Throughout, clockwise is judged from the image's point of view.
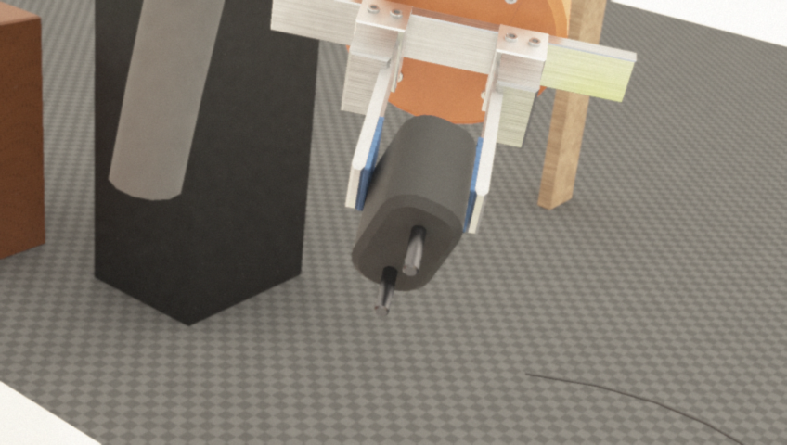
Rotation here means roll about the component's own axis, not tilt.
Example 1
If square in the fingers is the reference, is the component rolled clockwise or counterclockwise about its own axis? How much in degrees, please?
clockwise, 17°

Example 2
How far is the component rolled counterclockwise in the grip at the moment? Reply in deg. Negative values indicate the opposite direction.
-17
